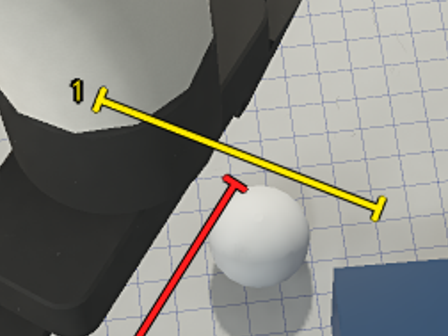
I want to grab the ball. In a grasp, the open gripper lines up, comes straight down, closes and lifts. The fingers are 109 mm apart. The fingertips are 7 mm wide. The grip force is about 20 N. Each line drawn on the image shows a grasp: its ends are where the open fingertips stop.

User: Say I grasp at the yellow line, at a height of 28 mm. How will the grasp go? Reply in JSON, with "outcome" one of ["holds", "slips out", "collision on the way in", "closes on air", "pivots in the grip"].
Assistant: {"outcome": "closes on air"}
